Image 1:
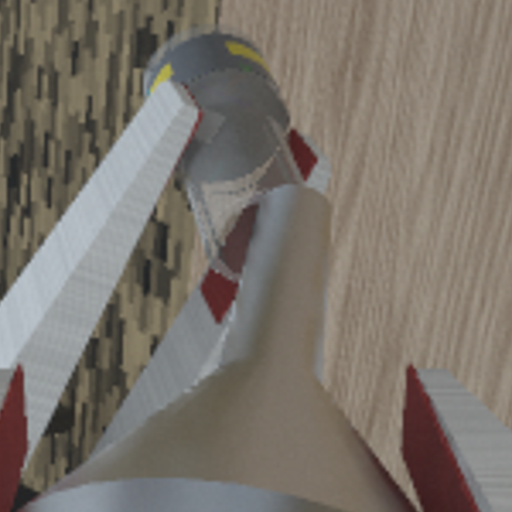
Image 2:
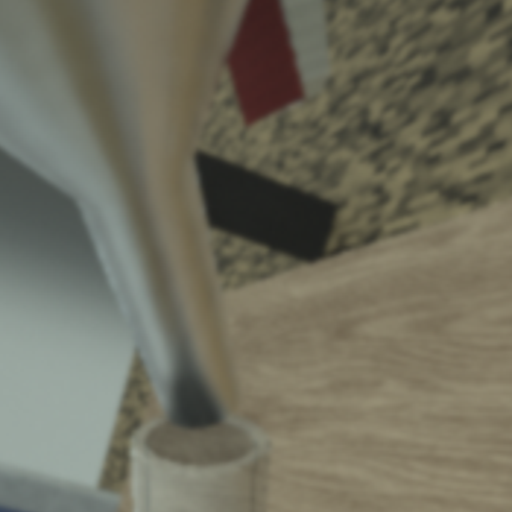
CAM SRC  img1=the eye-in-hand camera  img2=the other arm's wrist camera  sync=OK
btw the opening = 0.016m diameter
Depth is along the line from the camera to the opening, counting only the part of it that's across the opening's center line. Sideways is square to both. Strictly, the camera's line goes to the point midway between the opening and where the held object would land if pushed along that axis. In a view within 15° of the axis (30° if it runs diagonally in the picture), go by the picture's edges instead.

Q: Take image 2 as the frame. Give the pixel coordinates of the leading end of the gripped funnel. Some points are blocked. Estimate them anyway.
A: (203, 401)
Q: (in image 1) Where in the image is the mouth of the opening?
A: (263, 239)
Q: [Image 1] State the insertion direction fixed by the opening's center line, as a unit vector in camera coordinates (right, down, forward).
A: [-0.12, -0.68, 0.72]
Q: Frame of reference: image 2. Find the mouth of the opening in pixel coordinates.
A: (200, 439)
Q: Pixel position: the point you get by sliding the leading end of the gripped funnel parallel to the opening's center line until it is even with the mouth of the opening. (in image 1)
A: (291, 204)
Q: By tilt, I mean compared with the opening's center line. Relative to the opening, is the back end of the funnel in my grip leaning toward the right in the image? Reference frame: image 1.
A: No
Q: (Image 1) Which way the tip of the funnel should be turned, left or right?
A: It should be turned to the left.
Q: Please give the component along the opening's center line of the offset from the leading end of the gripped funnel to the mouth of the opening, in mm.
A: 2.2
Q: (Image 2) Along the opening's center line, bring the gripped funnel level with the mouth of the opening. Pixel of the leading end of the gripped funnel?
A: (203, 414)
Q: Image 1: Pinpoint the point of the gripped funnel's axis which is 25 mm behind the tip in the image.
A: (277, 326)
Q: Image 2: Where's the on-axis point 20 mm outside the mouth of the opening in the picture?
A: (202, 302)
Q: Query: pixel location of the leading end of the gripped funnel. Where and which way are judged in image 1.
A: (295, 212)
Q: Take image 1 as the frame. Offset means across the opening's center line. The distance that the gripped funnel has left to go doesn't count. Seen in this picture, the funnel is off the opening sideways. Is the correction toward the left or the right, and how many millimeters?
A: Toward the left, 6.3 mm
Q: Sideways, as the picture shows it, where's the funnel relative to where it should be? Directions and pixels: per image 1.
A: Too far right
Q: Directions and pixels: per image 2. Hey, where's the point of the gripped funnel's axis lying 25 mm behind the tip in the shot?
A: (158, 256)
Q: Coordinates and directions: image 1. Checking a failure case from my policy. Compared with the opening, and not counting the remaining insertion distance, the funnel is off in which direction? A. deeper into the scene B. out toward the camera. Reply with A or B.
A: B
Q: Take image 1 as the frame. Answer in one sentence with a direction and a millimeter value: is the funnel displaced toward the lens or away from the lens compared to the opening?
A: It is displaced 4.7 mm toward the lens.
